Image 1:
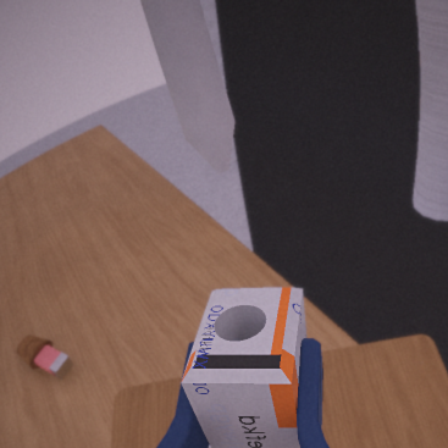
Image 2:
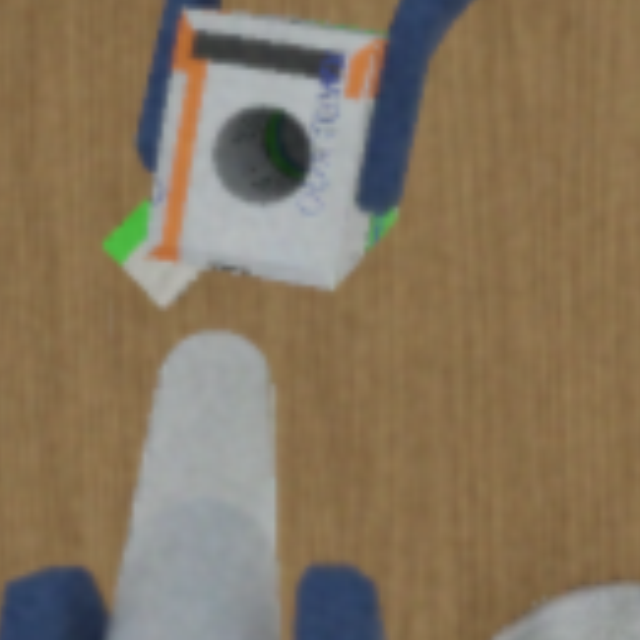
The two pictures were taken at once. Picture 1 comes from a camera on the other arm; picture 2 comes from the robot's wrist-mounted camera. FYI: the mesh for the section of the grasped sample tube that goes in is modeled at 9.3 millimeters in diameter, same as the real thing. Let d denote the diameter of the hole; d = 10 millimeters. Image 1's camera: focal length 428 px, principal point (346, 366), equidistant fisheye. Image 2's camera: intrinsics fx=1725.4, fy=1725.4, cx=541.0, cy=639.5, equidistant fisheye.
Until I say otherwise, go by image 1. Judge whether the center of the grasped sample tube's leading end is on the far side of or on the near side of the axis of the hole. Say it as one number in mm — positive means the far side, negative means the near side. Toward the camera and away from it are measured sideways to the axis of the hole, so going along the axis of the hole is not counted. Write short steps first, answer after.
Tip at (223, 170), hole at (240, 322)
Gap along the axis ≈ 23.7 mm
Pushed straight in, it lands at (241, 272)
Its miss has a component of 47.9 px to the far side
Scale that way ≈ 3.01 px/mm
Offset = 47.9 / 3.01 = 15.9 mm
=> 15.9
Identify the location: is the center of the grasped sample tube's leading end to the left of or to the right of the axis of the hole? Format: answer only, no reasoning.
Right
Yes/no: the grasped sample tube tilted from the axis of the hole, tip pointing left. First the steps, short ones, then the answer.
Tip at (223, 170)
30 mm back along its center line: (175, 18)
If it were straight, that would be at (203, 10)
The difference has a component of 28.6 px left
At about 6.2 px/mm, that's 28.6 / 6.2 = 4.6 mm
Its rear end leans asin(4.6 / 30) = 9° that way, so its tip points right
=> No
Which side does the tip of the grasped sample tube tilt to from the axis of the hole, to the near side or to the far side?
Near side
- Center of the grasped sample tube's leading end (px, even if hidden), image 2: (217, 359)
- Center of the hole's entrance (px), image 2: (262, 155)
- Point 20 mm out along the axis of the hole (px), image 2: (223, 170)
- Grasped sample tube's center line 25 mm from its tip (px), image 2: (209, 449)
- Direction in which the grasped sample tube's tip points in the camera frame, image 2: [-0.15, -0.41, 0.90]
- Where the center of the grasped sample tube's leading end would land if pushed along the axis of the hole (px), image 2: (263, 316)
